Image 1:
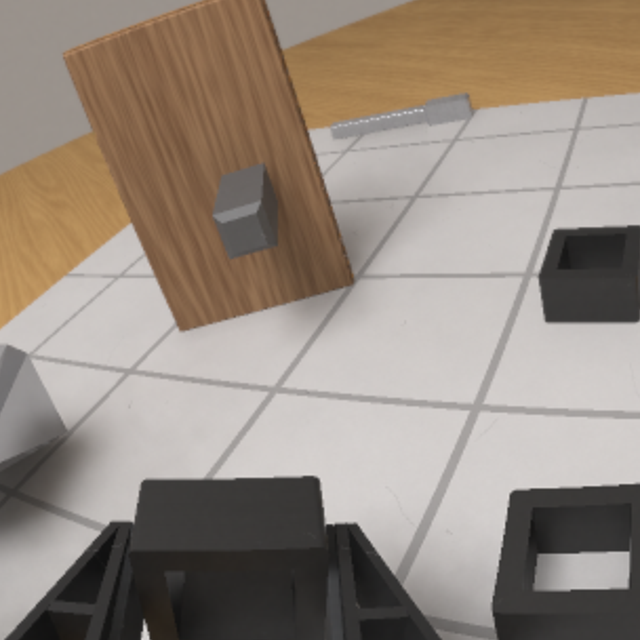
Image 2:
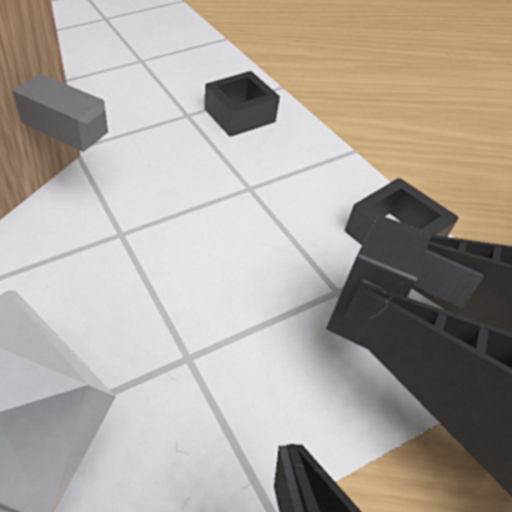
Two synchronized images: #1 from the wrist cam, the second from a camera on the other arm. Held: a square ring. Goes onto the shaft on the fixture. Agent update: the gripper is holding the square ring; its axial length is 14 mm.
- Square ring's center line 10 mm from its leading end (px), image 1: (233, 587)
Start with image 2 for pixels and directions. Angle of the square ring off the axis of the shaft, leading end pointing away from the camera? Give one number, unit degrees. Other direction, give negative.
-1
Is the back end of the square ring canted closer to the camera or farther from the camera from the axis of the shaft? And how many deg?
Farther, 1°
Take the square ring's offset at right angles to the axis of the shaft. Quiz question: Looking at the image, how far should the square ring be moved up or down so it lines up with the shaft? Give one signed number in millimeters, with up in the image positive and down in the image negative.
+7 mm
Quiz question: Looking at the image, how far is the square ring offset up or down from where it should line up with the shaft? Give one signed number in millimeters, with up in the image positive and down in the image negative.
-7 mm
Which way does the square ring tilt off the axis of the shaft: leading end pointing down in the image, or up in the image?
Down
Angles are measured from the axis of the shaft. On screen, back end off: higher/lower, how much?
Higher, 2°
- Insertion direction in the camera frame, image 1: [0.00, -0.41, 0.91]
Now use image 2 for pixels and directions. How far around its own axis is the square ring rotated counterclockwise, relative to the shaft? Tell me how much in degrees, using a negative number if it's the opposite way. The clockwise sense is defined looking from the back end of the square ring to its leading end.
-17
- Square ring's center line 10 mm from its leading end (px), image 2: (389, 286)
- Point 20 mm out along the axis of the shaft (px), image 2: (146, 149)
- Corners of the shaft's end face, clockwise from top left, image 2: (87, 123), (105, 109), (108, 132), (91, 146)
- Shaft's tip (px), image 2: (98, 128)
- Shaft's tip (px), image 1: (244, 234)
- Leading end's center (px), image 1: (234, 536)
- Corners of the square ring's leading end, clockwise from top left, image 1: (139, 477), (320, 474), (317, 583), (161, 586)
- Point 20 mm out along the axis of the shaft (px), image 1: (240, 270)
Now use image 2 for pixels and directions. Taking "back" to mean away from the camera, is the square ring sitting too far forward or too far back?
too far back
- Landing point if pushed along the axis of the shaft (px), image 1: (254, 267)
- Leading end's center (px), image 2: (352, 270)
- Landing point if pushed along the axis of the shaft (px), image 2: (100, 152)
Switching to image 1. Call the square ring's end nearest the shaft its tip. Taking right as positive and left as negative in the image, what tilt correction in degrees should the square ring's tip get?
2°
